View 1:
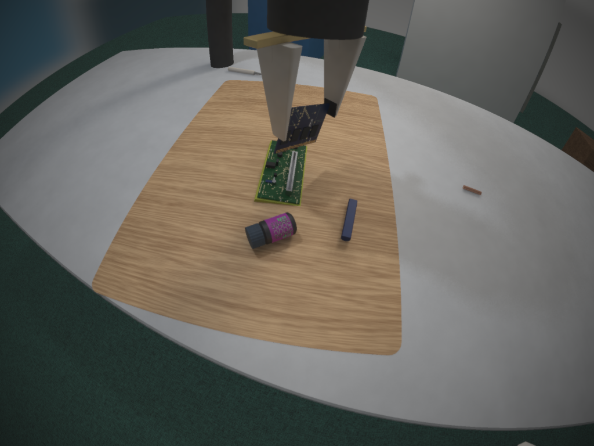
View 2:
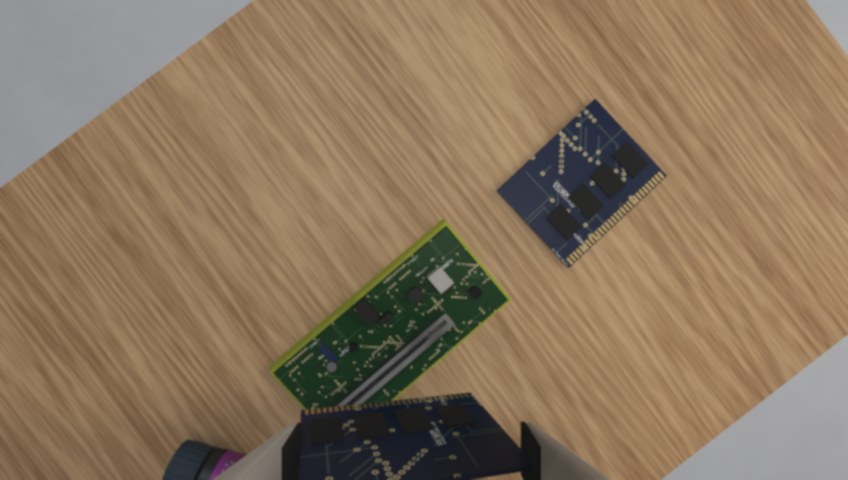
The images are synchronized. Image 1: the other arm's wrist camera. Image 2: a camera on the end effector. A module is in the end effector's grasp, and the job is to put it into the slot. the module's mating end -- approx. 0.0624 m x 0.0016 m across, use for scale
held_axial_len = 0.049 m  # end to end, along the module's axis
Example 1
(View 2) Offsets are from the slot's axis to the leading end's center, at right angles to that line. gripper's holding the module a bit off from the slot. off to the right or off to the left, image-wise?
to the left

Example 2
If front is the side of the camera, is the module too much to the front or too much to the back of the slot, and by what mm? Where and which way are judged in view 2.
Too much to the back, 1 mm.

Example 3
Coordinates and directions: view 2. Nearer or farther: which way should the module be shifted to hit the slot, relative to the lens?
Nearer

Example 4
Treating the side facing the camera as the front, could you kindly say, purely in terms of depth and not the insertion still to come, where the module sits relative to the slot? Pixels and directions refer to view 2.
Behind it

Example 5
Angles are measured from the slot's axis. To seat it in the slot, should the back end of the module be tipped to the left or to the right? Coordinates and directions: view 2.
left

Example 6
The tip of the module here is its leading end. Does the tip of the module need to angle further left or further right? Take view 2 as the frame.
Further right

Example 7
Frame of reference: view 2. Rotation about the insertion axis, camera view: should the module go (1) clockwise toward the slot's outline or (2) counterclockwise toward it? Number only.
2

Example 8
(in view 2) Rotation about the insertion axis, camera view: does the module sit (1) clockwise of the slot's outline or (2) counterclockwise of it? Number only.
1
